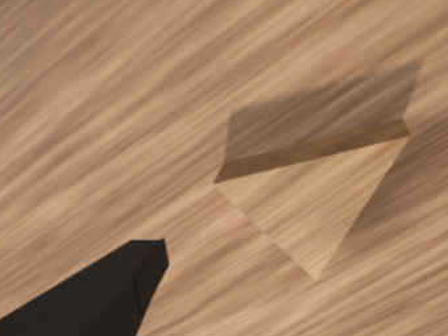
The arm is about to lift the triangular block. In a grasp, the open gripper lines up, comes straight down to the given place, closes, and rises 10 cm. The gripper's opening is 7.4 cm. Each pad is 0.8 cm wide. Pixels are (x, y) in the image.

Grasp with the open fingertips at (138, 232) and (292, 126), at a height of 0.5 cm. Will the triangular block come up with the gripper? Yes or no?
No
